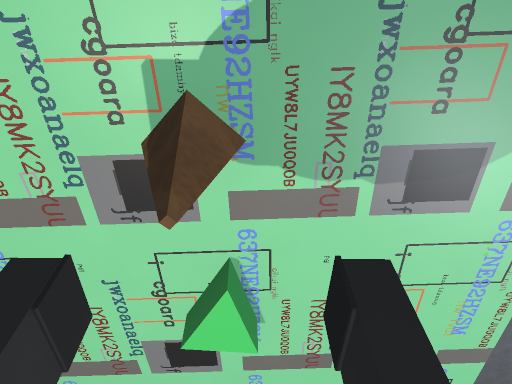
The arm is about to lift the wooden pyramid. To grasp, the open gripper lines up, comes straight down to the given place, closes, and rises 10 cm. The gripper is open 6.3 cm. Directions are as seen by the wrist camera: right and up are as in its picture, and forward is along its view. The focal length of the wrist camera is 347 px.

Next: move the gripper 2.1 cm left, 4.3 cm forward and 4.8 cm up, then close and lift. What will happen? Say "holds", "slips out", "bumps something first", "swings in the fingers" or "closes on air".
slips out

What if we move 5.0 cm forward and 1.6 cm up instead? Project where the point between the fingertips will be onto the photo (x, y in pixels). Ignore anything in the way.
(224, 211)
